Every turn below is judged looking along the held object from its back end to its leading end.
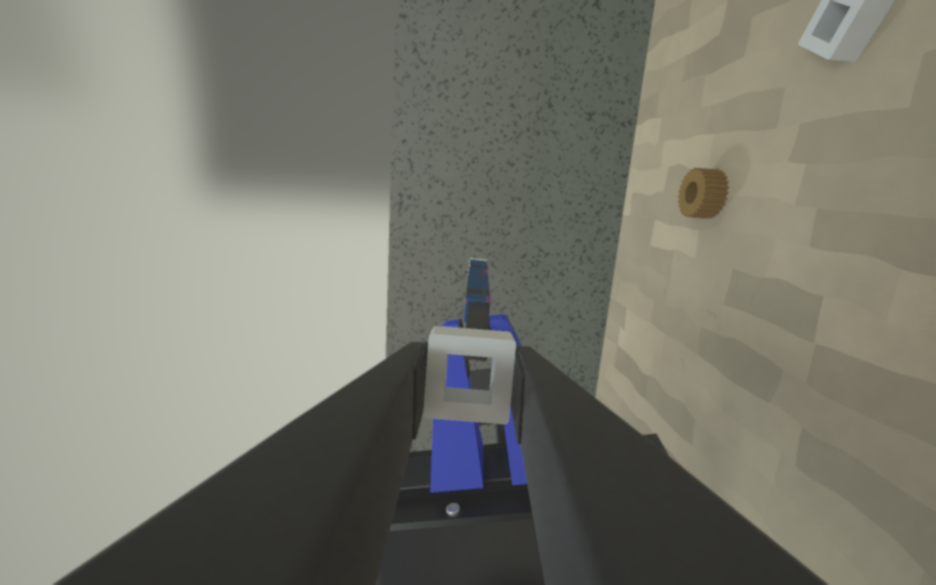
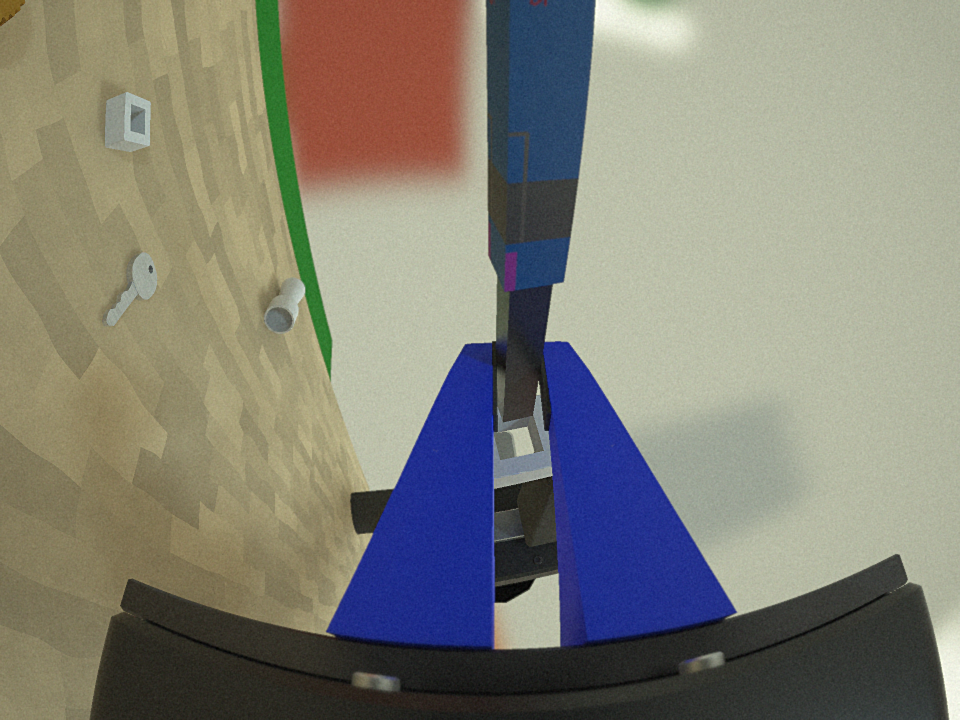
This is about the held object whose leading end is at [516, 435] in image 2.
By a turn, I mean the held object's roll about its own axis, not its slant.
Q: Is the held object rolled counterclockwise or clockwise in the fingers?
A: clockwise
